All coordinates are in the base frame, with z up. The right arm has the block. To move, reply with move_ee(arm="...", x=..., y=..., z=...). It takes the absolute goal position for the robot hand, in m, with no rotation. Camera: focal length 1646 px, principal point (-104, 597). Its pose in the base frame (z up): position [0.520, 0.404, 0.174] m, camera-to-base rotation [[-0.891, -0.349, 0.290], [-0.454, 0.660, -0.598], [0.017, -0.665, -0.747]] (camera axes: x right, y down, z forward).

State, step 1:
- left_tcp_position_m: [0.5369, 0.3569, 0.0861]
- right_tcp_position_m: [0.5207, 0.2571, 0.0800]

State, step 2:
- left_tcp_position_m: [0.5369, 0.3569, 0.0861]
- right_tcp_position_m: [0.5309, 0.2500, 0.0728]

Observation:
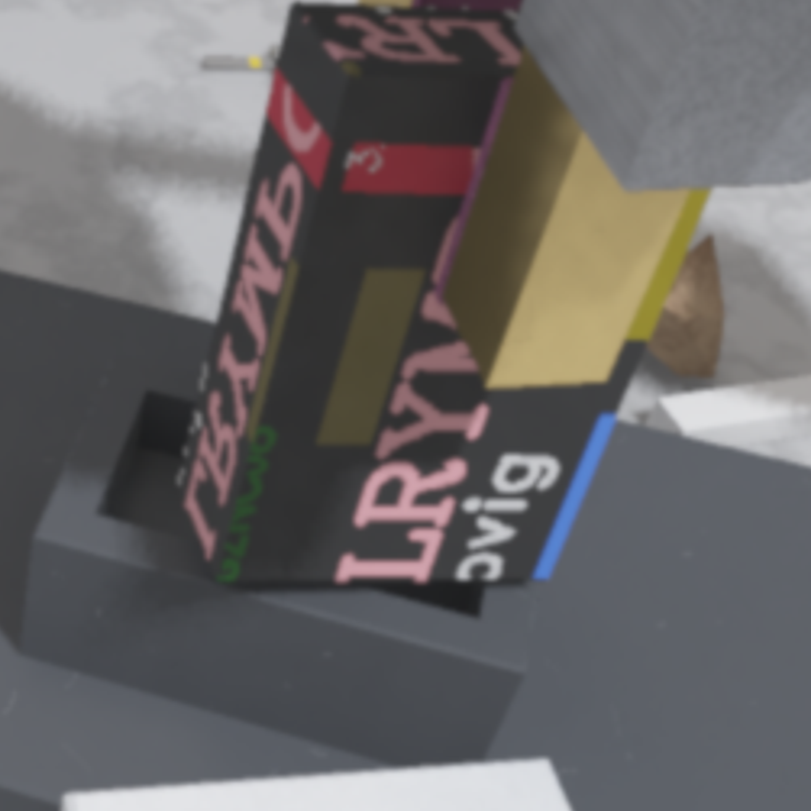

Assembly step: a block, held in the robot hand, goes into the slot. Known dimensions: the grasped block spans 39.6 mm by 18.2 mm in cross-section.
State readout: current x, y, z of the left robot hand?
[0.5369, 0.3569, 0.0861]

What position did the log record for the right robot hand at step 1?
[0.5207, 0.2571, 0.0800]

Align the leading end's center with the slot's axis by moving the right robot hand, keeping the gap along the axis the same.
move_ee(arm="right", x=0.5390, y=0.2438, z=0.0728)
